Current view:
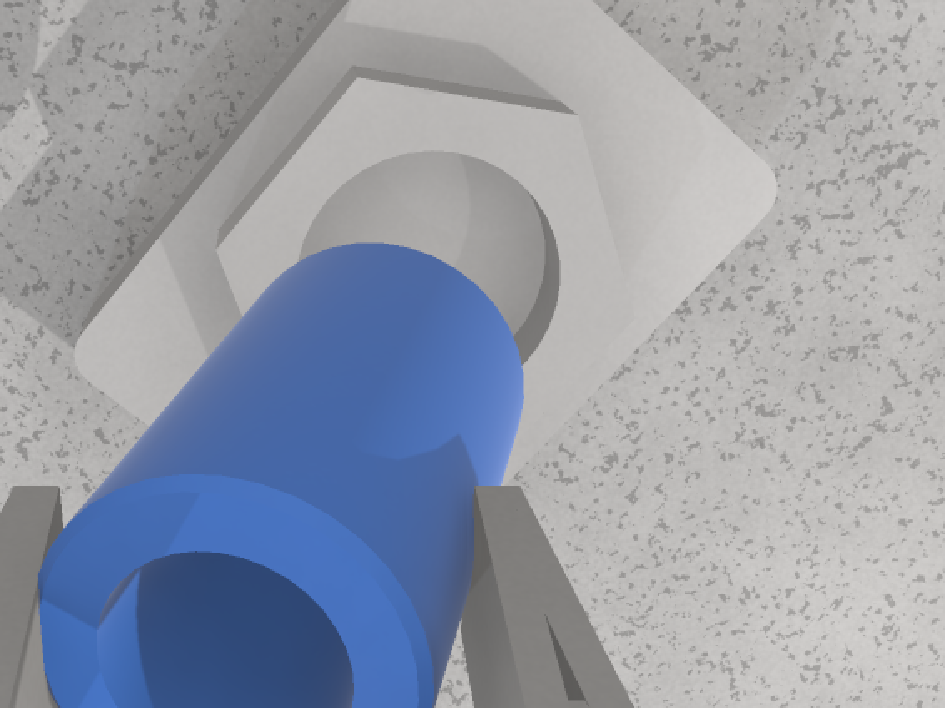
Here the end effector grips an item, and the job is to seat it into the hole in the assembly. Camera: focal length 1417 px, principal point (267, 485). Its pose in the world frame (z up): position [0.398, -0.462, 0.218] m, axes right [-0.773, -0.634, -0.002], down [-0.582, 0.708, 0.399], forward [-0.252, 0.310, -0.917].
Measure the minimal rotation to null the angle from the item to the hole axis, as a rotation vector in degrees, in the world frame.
[13, -10, 0]

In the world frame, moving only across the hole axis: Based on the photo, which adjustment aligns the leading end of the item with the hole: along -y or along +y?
-y

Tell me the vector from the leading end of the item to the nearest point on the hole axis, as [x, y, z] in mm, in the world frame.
[-3.9, -8.1, 0.0]

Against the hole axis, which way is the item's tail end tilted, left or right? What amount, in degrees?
left, 16°

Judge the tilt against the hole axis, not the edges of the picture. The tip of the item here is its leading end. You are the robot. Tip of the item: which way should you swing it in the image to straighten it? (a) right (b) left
b

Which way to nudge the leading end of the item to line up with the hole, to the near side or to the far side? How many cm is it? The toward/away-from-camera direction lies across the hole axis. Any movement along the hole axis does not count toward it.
near side, 0.12 cm

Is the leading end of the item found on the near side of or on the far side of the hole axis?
far side

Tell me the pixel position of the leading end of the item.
(377, 384)

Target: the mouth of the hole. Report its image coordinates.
(427, 284)

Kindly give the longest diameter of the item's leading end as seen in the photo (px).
291 px

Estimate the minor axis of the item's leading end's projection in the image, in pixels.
262 px

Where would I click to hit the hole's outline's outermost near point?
(392, 157)

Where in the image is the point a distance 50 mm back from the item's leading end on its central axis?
(248, 620)

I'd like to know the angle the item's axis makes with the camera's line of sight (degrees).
26°

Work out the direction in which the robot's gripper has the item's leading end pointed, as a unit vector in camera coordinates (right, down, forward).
[0.27, -0.44, 0.85]

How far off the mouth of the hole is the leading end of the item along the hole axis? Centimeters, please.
2.70 cm

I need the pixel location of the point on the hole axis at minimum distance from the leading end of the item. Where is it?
(452, 350)

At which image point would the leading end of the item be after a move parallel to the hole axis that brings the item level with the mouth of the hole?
(362, 313)
